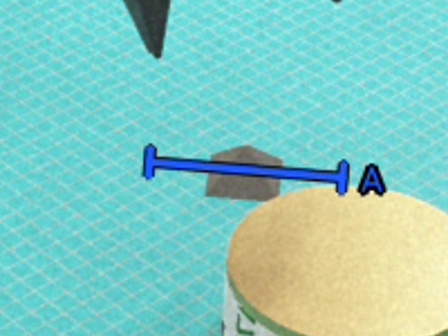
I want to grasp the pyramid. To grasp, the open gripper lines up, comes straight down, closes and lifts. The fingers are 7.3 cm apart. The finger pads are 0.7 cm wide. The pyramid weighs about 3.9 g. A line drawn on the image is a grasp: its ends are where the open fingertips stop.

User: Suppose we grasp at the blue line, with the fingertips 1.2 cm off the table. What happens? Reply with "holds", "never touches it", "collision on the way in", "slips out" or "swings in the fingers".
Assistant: never touches it
